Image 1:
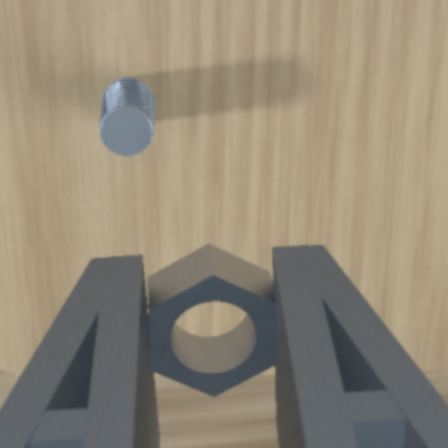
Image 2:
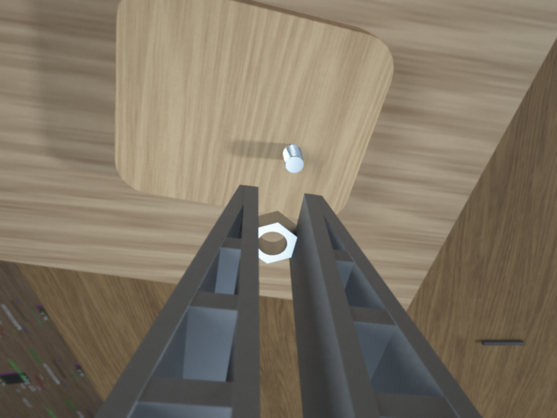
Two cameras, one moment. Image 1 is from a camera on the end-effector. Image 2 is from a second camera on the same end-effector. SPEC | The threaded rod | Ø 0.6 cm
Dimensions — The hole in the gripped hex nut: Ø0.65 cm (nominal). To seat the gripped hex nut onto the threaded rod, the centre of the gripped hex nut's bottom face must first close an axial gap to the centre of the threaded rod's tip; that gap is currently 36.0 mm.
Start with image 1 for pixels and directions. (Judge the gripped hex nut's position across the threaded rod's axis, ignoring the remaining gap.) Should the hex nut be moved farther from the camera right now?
Yes
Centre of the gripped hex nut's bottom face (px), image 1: (208, 302)
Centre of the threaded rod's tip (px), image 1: (126, 132)
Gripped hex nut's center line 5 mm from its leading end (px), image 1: (213, 337)
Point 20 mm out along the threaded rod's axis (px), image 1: (118, 218)
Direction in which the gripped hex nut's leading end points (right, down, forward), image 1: [-0.08, -0.53, 0.85]
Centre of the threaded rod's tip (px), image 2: (294, 164)
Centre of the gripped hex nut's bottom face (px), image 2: (272, 230)
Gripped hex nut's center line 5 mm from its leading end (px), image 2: (272, 243)
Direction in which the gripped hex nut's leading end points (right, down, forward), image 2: [0.00, -0.52, 0.85]
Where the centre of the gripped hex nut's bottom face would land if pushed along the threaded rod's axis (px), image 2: (269, 162)
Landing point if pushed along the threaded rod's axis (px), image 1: (198, 125)
